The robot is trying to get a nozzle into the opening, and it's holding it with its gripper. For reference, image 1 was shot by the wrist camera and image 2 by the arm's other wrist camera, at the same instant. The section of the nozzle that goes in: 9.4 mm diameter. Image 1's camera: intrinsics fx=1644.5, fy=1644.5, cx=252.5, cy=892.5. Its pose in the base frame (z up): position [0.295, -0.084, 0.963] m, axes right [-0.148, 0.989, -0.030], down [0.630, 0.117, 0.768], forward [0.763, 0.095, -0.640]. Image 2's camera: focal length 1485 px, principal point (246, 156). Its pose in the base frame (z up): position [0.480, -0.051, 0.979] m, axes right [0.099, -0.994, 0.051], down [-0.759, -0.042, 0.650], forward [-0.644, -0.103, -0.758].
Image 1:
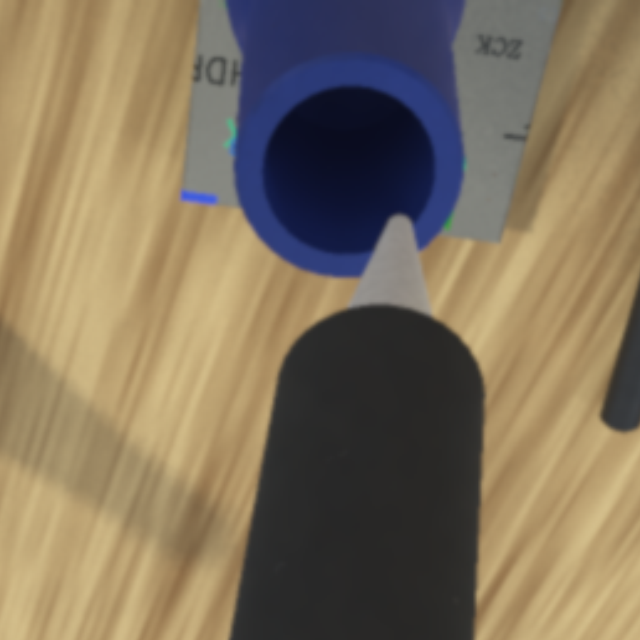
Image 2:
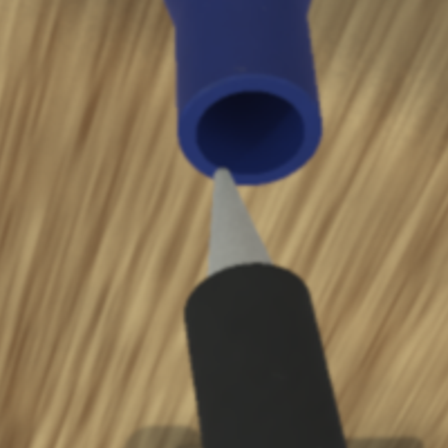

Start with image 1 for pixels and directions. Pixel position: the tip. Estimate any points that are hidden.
(399, 226)

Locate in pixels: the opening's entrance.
(348, 173)

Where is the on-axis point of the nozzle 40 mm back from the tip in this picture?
(362, 551)

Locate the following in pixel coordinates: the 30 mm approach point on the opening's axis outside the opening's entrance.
(351, 383)

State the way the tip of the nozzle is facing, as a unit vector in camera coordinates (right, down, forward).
[0.12, -0.77, 0.63]

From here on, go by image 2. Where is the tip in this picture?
(221, 174)

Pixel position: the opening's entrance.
(250, 133)

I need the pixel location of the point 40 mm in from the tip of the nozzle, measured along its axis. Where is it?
(269, 423)

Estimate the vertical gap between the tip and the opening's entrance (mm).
8 mm

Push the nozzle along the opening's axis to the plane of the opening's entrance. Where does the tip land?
(219, 134)

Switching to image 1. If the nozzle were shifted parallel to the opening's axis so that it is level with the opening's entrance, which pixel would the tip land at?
(397, 177)

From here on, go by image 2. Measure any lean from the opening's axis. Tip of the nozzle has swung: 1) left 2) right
1

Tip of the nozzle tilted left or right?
Left

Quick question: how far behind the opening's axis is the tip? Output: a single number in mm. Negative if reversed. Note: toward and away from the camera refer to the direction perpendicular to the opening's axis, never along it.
0
